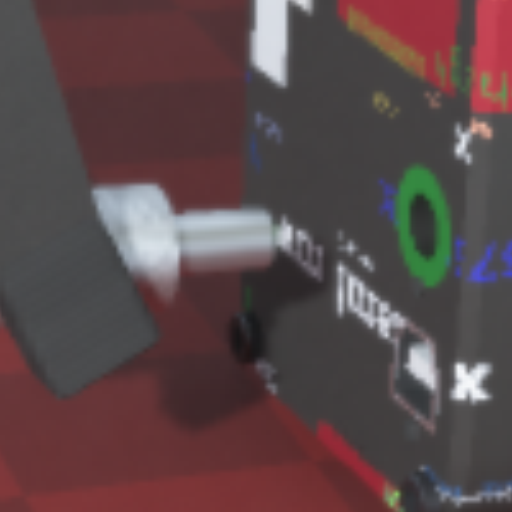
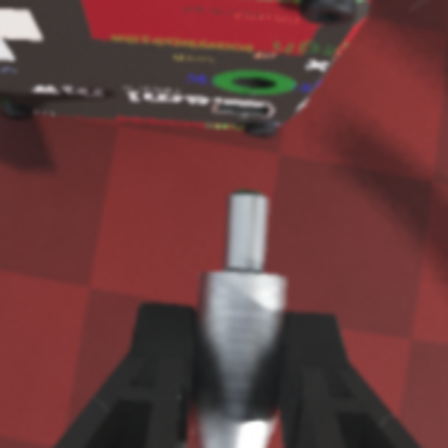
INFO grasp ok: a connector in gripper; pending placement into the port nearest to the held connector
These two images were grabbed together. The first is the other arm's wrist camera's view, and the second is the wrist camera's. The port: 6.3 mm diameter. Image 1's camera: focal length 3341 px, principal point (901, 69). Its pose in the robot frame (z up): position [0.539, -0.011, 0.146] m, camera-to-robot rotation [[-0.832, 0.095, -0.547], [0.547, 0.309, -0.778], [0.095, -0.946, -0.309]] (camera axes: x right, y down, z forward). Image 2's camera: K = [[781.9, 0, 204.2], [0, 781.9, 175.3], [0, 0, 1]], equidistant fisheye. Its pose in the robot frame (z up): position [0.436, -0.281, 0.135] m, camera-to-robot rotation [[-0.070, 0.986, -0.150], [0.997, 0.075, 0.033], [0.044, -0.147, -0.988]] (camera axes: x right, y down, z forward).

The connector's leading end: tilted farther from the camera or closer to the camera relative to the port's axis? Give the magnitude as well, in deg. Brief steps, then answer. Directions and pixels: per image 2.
Leading end at (248, 192)
30 mm back along its center line: (232, 421)
If it were straight, that would be at (232, 420)
The difference has a component of 1.2 px closer to the camera
At about 1.22 px/mm, that's 1.2 / 1.22 = 1.0 mm
Its back end leans asin(1.0 / 30) = 2° that way, so its leading end points farther from the camera
So: Farther, 2°
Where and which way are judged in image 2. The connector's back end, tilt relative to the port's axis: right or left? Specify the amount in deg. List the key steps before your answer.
Leading end at (248, 192)
30 mm back along its center line: (232, 421)
If it were straight, that would be at (232, 420)
The difference has a component of 0.2 px left
At about 7.75 px/mm, that's 0.2 / 7.75 = 0.0 mm
Its back end leans asin(0.0 / 30) = 0° that way
So: 0°
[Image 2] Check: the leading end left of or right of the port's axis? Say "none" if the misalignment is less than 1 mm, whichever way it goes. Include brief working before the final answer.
Leading end at (248, 192), port at (253, 82)
Gap along the axis ≈ 15.1 mm
Pushed straight in, it lands at (254, 81)
Its miss has a component of 0.9 px right
Scale that way ≈ 7.39 px/mm
Offset = 0.9 / 7.39 = 0.1 mm
So: none
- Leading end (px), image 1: (271, 236)
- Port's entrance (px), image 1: (423, 226)
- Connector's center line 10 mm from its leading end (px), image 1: (165, 246)
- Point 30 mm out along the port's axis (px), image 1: (111, 267)
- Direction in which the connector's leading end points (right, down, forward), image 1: [0.83, -0.06, 0.55]
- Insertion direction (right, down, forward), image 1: [0.83, -0.09, 0.55]
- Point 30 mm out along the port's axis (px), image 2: (240, 305)
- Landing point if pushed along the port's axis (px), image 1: (424, 216)
